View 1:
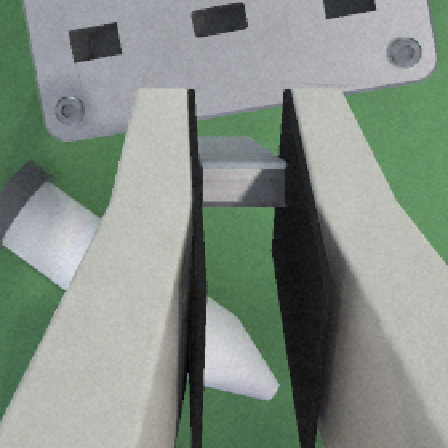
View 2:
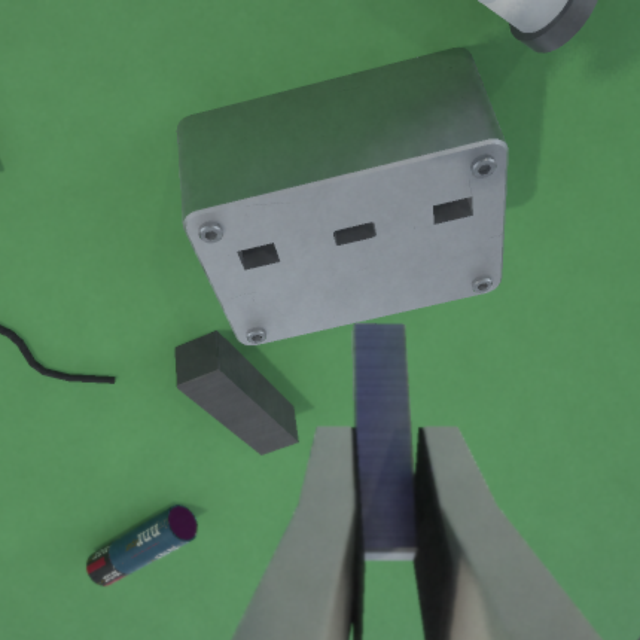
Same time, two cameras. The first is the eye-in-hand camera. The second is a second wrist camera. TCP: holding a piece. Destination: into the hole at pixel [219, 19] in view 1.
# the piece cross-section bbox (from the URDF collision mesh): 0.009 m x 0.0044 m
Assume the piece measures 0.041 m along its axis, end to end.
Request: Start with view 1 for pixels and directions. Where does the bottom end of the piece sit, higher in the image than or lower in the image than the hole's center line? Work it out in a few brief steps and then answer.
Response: Tip at (217,152), hole at (219,19)
Gap along the axis ≈ 41.5 mm
Pushed straight in, it lands at (238,132)
Its miss has a component of 112.3 px down in the image
Scale that way ≈ 5.78 px/mm
Offset = 112.3 / 5.78 = 19.4 mm
Final answer: lower

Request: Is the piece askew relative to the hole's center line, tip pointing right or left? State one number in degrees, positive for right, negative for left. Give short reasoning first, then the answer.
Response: Tip at (217,152)
30 mm back along its center line: (235,174)
If it were straight, that would be at (193,176)
The difference has a component of 40.9 px right
At about 9.43 px/mm, that's 40.9 / 9.43 = 4.3 mm
Its back end leans asin(4.3 / 30) = 8° that way, so its tip points left
Final answer: -8

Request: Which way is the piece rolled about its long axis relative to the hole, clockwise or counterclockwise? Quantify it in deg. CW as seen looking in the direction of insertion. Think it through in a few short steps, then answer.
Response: Across its tip, its midline runs from (188,152) to (246,152)
Matched to the hole, that would run from (189,157) to (246,147)
So it's rolled about 10° clockwise
Final answer: 10 degrees clockwise

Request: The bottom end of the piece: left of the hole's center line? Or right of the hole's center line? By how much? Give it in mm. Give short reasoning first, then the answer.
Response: Tip at (217,152), hole at (219,19)
Gap along the axis ≈ 41.5 mm
Pushed straight in, it lands at (238,132)
Its miss has a component of 19.1 px right
Scale that way ≈ 5.8 px/mm
Offset = 19.1 / 5.8 = 3.3 mm
Final answer: 3.3 mm right
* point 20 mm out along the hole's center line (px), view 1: (208,14)
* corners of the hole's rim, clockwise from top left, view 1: (190,11), (243,1), (248,28), (195,38)
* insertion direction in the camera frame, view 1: [0.15, -0.04, 0.99]
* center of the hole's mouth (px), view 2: (354,234)
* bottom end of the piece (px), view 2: (378,329)
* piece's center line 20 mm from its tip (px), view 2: (382,430)
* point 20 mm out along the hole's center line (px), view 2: (370,303)
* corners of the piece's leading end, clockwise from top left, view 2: (355,323), (401,323), (400,334), (355,334)
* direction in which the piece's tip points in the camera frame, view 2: [0.00, -0.88, 0.48]
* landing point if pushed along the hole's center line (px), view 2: (341,164)

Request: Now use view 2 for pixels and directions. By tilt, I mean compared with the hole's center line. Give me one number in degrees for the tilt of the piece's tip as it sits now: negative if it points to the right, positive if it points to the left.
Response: -8°

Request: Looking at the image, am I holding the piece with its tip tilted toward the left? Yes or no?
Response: No
